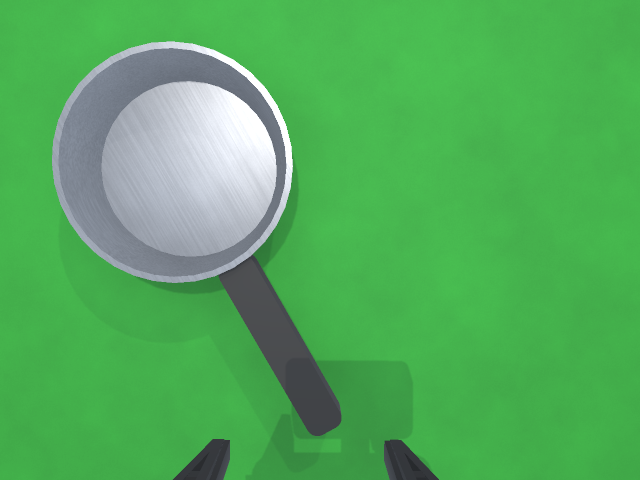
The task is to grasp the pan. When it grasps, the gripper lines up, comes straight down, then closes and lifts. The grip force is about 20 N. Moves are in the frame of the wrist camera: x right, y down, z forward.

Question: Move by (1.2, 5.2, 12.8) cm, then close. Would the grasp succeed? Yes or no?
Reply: No

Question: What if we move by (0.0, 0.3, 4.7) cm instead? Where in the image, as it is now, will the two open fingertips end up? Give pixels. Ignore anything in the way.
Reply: (255, 397) and (365, 397)

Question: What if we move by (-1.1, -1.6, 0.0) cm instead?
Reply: (190, 394) and (344, 395)

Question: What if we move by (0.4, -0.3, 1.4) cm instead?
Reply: (250, 418) and (388, 418)

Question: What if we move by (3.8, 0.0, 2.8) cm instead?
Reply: (354, 409) and (477, 410)

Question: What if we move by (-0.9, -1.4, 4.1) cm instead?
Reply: (228, 357) and (343, 358)

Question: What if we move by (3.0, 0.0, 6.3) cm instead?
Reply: (330, 376) and (430, 377)

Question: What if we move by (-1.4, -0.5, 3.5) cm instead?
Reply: (213, 387) and (332, 388)
